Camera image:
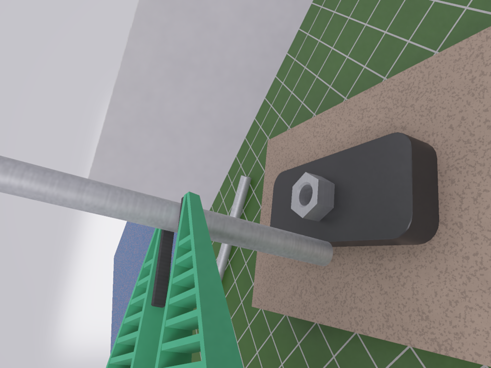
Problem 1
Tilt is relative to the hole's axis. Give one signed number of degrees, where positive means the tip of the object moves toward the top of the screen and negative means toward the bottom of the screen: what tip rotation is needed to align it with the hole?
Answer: 3
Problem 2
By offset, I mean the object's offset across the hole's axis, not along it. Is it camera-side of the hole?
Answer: Yes.
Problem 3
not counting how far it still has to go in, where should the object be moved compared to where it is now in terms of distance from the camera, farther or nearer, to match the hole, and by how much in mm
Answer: farther, 24 mm
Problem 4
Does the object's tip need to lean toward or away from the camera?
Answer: It needs to lean away from the camera.
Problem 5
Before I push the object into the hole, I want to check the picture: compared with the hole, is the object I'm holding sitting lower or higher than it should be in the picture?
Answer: lower
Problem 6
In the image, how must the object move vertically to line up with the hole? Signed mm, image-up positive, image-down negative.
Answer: +24 mm
